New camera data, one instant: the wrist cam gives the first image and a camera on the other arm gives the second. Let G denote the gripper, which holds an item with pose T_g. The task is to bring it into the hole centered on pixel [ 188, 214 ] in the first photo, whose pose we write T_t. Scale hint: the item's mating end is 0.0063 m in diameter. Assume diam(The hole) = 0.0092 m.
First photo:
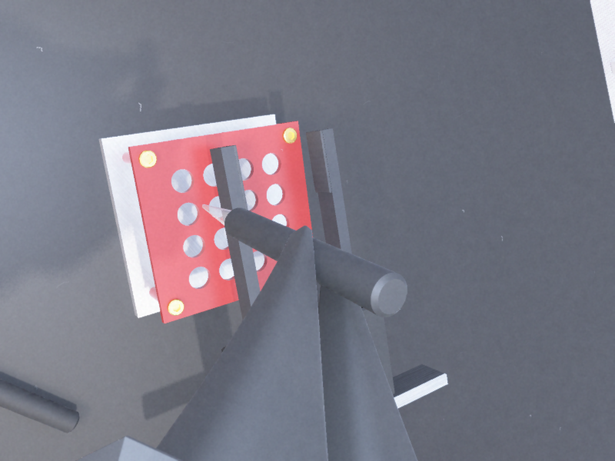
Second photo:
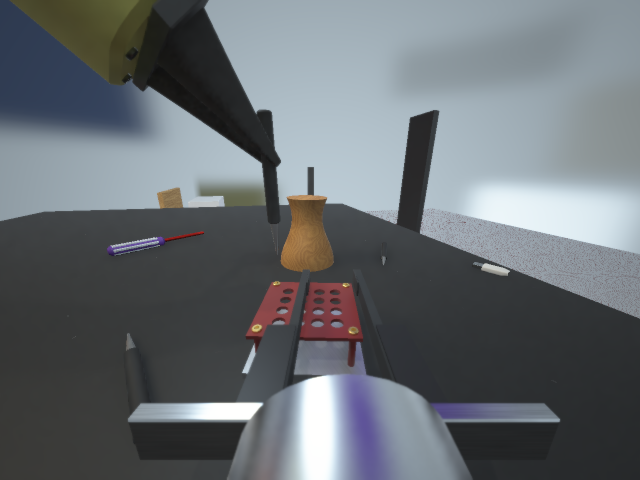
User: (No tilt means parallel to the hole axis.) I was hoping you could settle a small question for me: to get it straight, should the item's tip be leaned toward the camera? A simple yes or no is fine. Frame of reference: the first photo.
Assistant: No
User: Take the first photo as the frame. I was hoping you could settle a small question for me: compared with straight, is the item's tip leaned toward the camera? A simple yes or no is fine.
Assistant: Yes
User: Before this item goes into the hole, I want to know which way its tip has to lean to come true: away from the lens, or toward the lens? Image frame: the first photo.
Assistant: Away from the lens
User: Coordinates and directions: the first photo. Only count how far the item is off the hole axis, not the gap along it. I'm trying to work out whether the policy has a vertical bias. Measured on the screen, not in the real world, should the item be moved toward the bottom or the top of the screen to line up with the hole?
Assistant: Bottom
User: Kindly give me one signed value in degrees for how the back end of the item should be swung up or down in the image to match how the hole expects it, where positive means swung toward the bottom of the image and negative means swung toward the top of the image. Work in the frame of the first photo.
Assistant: -5.0°
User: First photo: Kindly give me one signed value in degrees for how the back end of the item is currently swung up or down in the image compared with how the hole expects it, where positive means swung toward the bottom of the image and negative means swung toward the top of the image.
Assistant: +5.0°
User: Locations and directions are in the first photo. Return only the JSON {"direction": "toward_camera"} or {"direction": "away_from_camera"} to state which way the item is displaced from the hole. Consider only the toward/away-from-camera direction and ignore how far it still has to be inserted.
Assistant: {"direction": "toward_camera"}
